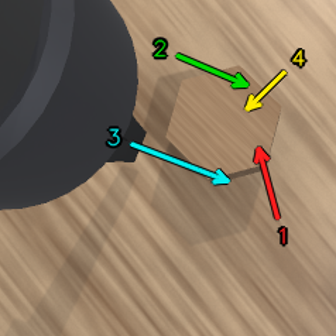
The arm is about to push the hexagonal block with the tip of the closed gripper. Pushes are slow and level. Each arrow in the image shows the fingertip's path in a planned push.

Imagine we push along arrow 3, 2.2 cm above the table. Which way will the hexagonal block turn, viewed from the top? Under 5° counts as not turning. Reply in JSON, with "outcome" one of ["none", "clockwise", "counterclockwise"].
{"outcome": "counterclockwise"}
